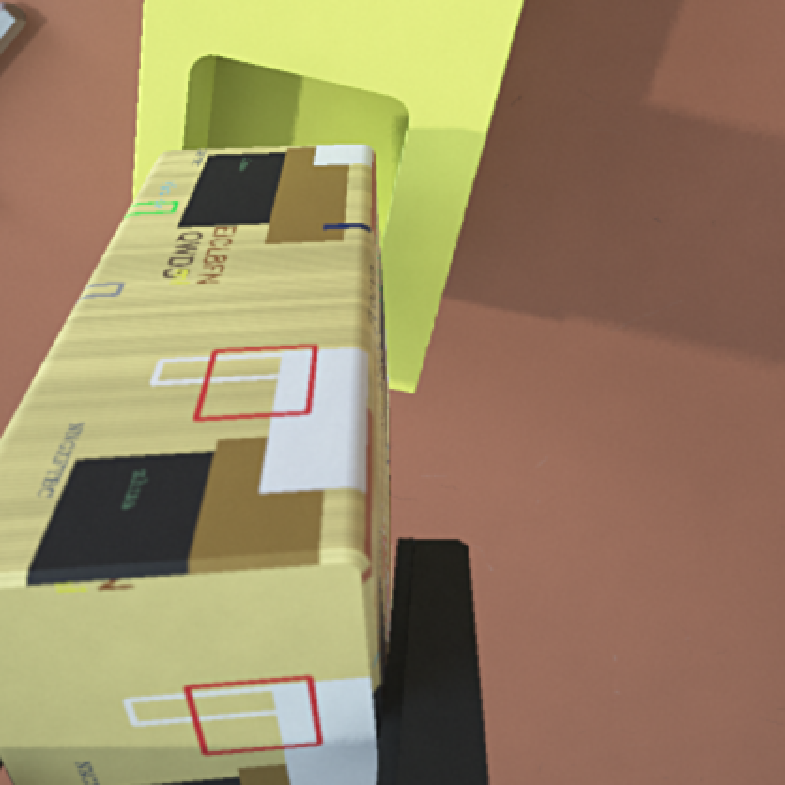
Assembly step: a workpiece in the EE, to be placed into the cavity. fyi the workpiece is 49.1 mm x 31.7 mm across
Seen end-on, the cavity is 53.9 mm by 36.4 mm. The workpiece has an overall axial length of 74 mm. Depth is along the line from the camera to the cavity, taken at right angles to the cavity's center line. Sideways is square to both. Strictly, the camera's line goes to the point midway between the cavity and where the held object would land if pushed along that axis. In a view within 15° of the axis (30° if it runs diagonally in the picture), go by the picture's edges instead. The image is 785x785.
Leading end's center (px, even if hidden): (284, 285)
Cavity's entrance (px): (282, 218)
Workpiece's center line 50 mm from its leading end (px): (238, 536)
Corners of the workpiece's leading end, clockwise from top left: (162, 153), (370, 146), (385, 393), (211, 402)
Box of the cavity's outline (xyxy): [167, 49, 415, 357]
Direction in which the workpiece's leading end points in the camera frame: [-0.09, -0.50, 0.86]
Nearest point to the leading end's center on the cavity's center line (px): (263, 265)
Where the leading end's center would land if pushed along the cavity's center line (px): (301, 236)

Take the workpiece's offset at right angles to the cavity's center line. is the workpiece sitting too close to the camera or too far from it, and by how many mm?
too far from the camera, 2.1 mm

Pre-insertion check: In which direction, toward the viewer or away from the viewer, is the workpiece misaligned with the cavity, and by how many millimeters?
Away from the viewer, 2.1 mm

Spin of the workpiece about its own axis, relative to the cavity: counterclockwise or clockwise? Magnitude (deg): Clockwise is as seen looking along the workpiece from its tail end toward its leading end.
Counterclockwise, 14 degrees

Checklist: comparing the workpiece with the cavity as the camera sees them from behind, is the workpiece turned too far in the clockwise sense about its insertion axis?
No

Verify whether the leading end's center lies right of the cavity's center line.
Yes

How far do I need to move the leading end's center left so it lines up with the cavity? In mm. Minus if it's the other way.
+4.3

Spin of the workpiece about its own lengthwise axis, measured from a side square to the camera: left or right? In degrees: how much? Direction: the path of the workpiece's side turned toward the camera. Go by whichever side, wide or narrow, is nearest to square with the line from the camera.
Left, 15 degrees

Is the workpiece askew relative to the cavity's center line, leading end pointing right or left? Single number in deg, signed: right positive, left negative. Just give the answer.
-5
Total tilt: 5 degrees
